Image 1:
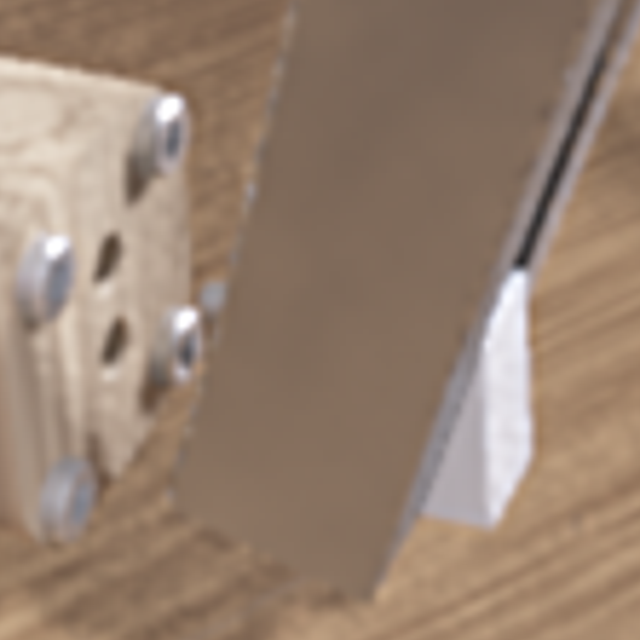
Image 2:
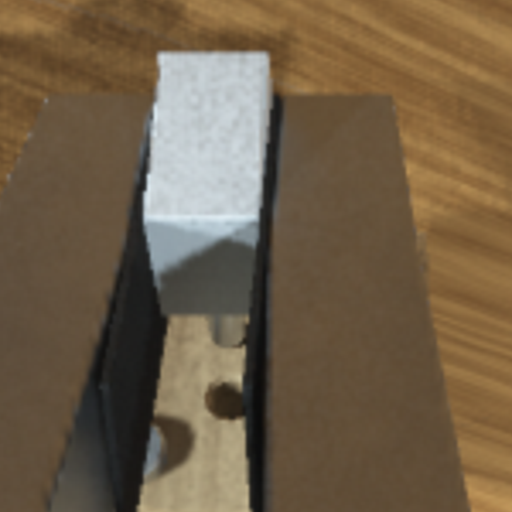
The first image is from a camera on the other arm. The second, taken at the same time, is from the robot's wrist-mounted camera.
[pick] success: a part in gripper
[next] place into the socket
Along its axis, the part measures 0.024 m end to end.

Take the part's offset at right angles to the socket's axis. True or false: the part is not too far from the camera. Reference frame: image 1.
False

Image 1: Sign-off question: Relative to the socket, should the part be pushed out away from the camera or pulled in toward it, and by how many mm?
In toward the camera, 1.0 mm

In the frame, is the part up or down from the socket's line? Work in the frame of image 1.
It's down from the line in the frame.

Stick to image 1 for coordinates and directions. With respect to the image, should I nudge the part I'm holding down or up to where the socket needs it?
up

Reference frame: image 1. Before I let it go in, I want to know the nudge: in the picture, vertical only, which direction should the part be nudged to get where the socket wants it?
Up
